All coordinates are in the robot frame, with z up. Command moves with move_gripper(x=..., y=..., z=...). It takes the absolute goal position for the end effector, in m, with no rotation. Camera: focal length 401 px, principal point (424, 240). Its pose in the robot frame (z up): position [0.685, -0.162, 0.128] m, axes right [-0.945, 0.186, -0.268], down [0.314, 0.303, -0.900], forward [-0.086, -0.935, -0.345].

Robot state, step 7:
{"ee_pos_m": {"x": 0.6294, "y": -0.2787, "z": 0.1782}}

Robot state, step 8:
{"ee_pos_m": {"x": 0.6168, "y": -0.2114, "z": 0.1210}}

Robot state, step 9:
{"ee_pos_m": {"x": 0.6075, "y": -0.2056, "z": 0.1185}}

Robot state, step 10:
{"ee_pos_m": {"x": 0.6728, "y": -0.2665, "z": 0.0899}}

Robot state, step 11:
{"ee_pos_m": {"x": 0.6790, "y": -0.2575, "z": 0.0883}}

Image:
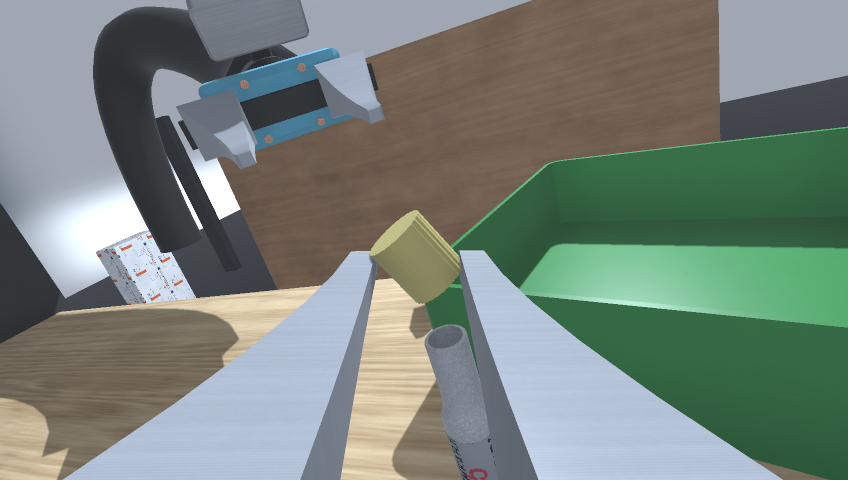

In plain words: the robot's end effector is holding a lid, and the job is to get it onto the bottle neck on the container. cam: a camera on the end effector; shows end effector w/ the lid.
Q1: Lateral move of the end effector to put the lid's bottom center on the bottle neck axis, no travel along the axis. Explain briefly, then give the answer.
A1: Now at {"x": 0.6790, "y": -0.2575, "z": 0.0883}
Move by {"x": 0.0029, "y": 0.0033, "z": 0.0000}
x: 0.6790 + 0.0029 = 0.6819
y: -0.2575 + 0.0033 = -0.2542
z: 0.0883 + 0.0000 = 0.0883
Answer: move_gripper(x=0.6819, y=-0.2542, z=0.0883)
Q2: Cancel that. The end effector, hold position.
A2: move_gripper(x=0.6790, y=-0.2575, z=0.0883)
